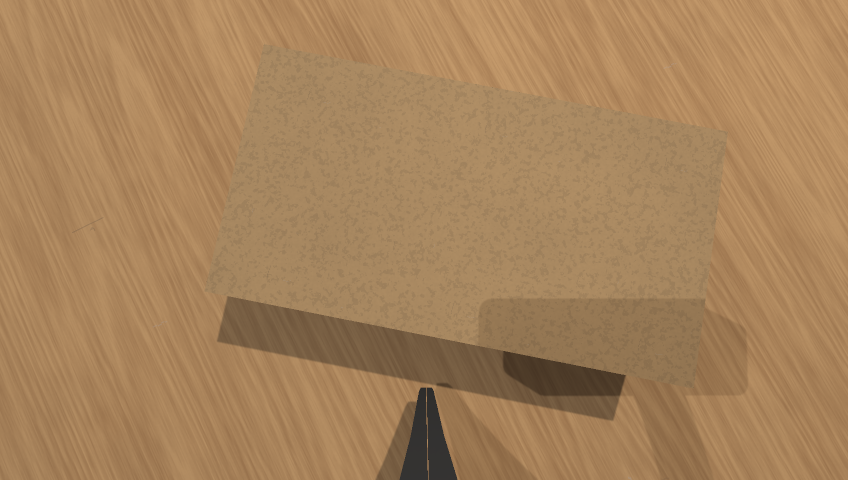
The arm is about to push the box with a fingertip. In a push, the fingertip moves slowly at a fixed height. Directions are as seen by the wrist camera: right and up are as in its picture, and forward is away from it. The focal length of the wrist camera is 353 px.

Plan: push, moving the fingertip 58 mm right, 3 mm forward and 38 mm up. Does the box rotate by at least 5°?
Yes.
